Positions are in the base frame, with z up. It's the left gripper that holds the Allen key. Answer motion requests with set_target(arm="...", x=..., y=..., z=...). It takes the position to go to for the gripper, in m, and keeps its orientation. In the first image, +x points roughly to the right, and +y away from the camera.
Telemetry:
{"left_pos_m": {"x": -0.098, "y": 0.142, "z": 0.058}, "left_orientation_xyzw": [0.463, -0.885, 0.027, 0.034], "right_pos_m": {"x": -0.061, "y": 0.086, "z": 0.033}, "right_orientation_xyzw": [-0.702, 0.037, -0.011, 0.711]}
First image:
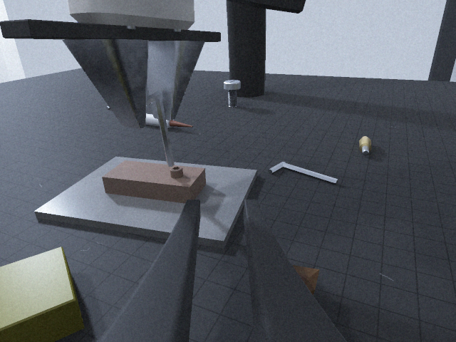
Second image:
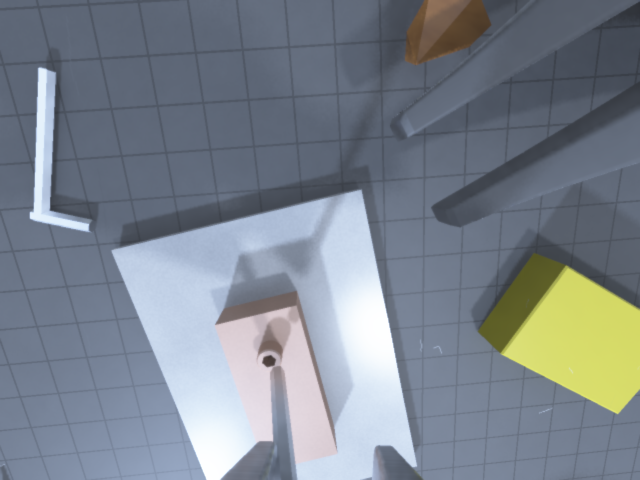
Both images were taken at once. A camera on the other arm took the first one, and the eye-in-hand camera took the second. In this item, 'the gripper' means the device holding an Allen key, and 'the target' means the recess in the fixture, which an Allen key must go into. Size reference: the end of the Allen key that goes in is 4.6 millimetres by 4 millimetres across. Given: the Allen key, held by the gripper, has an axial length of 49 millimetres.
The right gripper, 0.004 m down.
set_target(arm="right", x=-0.061, y=0.086, z=0.029)
